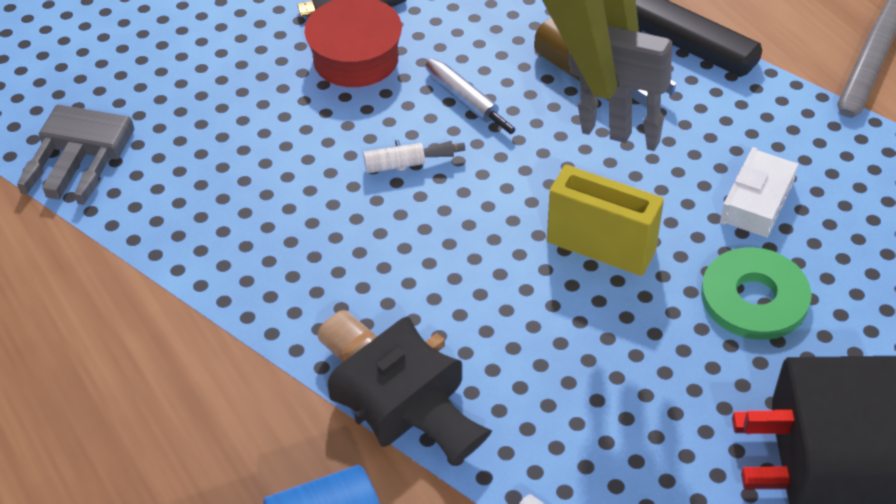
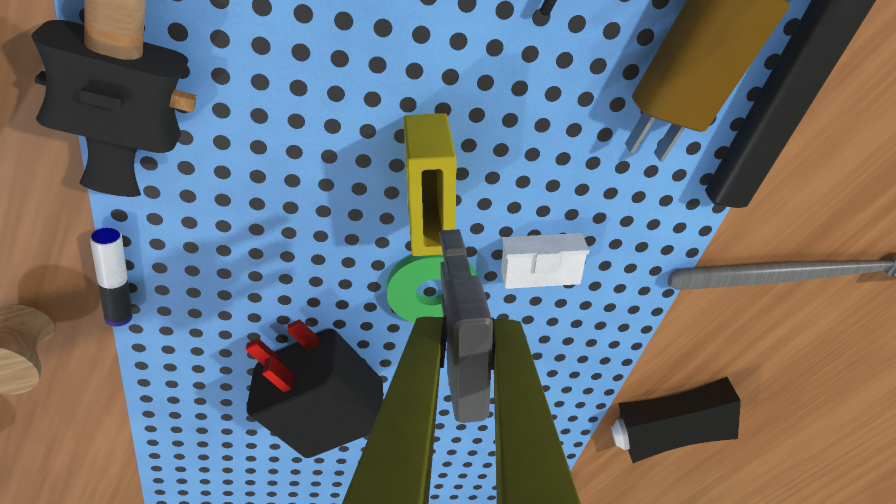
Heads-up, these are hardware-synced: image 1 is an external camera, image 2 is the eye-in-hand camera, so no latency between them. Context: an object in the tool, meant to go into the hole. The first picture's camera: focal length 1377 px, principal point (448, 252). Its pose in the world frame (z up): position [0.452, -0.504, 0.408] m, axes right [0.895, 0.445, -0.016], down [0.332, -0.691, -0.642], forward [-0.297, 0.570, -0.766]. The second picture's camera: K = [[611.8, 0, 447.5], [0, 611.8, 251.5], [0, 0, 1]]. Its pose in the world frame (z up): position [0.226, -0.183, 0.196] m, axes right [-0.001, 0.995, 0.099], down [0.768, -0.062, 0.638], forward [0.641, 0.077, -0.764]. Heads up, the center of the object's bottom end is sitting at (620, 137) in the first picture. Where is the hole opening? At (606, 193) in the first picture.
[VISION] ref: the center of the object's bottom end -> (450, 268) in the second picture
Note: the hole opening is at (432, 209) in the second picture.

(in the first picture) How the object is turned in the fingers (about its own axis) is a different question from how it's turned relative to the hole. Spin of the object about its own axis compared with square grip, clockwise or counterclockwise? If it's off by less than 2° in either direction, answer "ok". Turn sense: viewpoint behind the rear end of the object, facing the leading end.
ok
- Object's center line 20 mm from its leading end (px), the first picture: (620, 93)
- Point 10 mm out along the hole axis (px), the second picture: (435, 228)
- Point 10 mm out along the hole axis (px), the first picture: (608, 175)
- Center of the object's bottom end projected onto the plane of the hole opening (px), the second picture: (441, 214)
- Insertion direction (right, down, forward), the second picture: [-0.10, -0.64, 0.76]
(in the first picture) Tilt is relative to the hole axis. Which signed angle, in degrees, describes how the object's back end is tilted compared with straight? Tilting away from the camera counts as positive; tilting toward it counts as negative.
+2.9°
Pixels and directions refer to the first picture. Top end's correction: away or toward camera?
toward
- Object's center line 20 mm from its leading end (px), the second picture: (459, 310)
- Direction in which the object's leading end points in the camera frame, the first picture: [0.10, 0.69, 0.72]
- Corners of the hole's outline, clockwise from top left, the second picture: (421, 170), (443, 168), (443, 245), (423, 247)
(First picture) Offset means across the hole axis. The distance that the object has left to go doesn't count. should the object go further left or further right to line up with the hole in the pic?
further left
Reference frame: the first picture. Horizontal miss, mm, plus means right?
2.8 mm
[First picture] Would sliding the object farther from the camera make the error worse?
Yes
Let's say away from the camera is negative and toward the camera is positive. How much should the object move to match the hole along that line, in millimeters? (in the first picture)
+2.3 mm
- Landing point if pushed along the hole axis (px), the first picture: (614, 190)
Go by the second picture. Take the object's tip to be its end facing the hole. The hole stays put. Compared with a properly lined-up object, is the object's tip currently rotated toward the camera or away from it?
The tip is rotated 5.7° away from the camera.
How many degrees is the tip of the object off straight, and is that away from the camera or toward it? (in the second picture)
5.7°, away from the camera
